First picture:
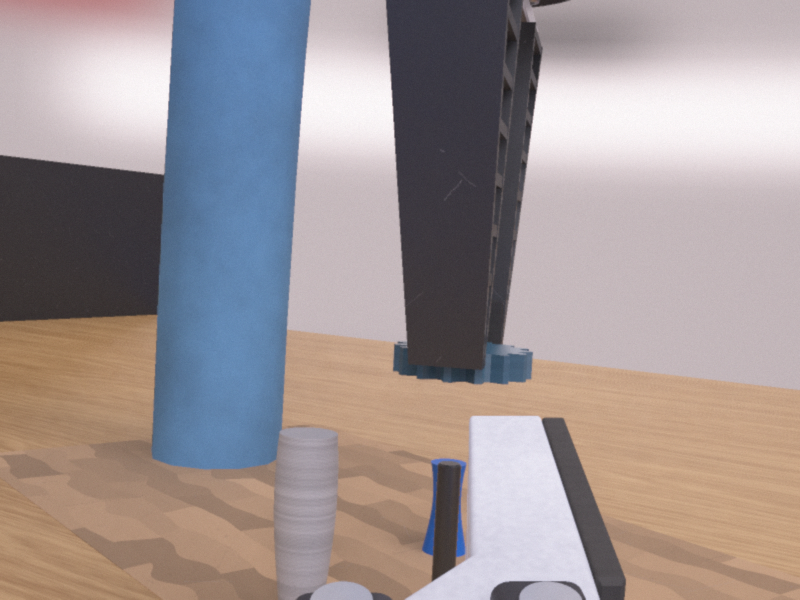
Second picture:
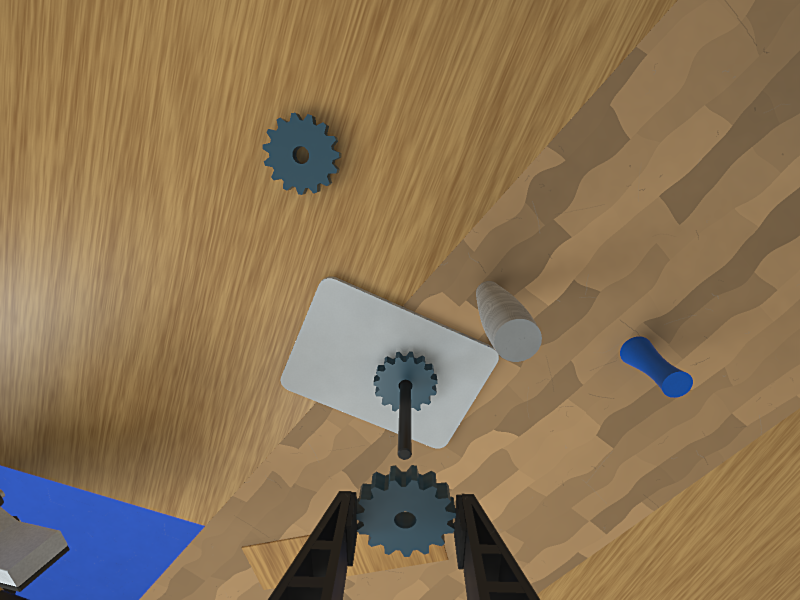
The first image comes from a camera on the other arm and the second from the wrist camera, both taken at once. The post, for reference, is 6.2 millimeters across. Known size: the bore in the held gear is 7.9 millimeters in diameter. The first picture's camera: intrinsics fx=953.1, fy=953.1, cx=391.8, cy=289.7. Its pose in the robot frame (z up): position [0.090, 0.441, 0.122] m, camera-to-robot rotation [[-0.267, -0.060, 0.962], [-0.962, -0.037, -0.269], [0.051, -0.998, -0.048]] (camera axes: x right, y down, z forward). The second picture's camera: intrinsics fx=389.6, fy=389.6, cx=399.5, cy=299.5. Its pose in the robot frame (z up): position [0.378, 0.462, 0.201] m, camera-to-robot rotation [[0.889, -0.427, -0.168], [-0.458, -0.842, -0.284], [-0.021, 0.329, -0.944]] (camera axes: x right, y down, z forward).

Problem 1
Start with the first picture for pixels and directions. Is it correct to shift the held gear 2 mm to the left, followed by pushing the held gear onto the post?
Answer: Yes. It's already straight, so go ahead.

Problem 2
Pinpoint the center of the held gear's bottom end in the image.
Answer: [461, 373]

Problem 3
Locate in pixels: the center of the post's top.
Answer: [449, 463]

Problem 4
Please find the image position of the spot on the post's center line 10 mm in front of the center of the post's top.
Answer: [451, 425]

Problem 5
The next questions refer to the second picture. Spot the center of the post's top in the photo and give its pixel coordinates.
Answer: [404, 454]

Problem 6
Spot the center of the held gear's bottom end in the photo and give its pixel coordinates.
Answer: [405, 503]

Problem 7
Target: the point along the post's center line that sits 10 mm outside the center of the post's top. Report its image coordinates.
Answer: [404, 472]

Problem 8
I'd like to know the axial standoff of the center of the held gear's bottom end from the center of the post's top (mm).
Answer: 24 mm

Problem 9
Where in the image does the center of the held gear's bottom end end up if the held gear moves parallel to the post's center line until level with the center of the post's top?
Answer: [405, 458]

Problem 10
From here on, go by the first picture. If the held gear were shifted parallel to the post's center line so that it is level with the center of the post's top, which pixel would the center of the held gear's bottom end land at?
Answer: [456, 463]
